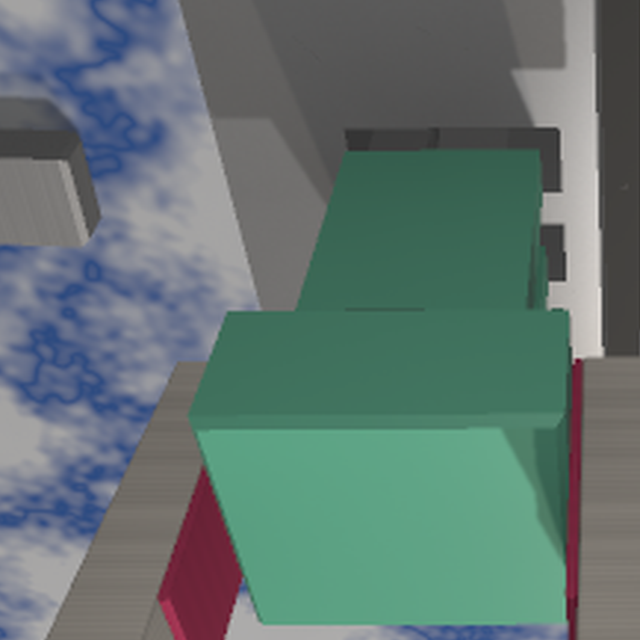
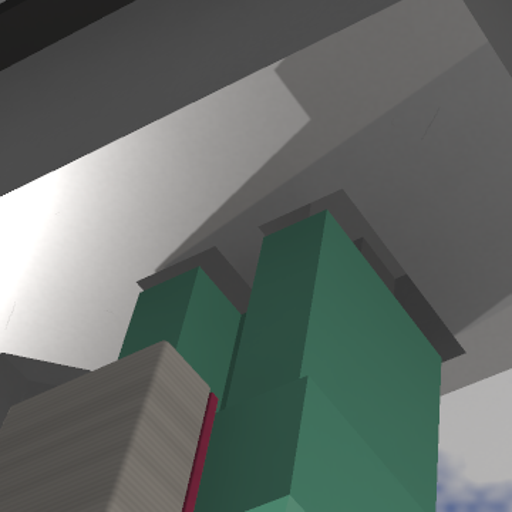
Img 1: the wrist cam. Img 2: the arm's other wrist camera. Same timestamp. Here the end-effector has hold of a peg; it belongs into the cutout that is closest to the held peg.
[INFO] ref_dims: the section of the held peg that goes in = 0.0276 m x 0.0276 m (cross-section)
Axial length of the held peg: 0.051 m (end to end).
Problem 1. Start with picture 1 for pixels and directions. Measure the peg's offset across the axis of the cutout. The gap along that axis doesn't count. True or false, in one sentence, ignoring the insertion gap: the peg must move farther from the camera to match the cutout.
False, it must not move farther from the camera.
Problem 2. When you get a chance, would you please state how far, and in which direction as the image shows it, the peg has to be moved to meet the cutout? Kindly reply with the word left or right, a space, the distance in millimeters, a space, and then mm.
right 1.1 mm
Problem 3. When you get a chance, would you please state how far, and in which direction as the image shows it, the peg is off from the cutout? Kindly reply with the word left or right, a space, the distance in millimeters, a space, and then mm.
left 1.1 mm
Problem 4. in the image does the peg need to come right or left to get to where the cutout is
right
